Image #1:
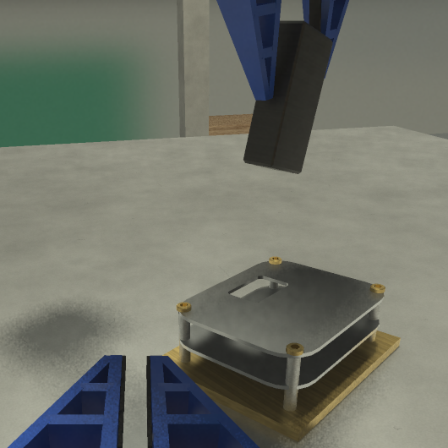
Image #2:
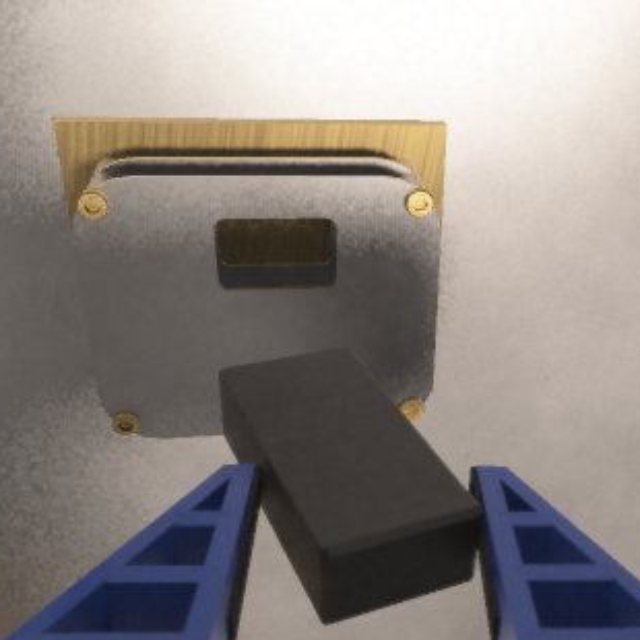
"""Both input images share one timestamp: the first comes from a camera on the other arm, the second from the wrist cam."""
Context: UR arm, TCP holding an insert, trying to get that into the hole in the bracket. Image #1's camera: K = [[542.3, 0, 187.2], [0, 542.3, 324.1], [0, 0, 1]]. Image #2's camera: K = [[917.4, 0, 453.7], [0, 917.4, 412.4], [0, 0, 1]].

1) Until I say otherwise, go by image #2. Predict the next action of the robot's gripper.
Tilt the insert's rear end 16° left, pivoting on its leading end. Shift the insert 4 mm closer to the camera. Then push it straight in.
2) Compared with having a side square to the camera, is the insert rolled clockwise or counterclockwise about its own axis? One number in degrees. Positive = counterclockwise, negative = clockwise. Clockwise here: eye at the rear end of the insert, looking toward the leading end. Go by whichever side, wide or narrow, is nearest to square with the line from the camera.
-26
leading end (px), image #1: (272, 168)
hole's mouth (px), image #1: (258, 288)
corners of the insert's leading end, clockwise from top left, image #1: (245, 163), (270, 167), (298, 174), (273, 169)
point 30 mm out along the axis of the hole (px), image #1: (261, 224)
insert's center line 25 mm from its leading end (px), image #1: (287, 103)
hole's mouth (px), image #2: (277, 254)
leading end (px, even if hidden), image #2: (285, 388)
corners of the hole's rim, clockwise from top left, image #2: (213, 219), (336, 217), (336, 287), (218, 290)
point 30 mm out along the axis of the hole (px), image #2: (281, 311)
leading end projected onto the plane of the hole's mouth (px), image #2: (277, 270)
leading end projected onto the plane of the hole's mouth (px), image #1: (265, 290)
